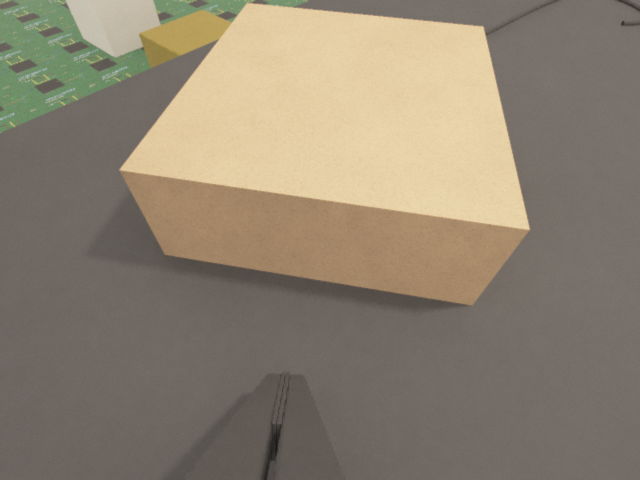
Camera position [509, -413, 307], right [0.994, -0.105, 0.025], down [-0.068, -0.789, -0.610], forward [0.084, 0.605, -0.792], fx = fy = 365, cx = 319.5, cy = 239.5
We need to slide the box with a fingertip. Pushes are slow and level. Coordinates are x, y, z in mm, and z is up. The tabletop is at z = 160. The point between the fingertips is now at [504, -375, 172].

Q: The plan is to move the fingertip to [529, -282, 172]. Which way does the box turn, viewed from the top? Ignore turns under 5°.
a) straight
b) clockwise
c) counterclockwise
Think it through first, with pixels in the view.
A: The push goes from [285, 387] to [327, 196].
In the view, it goes mostly up.
The center of mass is at [340, 128]. Projected to the push's height, it's at [338, 150].
The push's line passes through the center of mass.
Pushing up, through the center of mass, slides it with almost no turn.
Answer: a
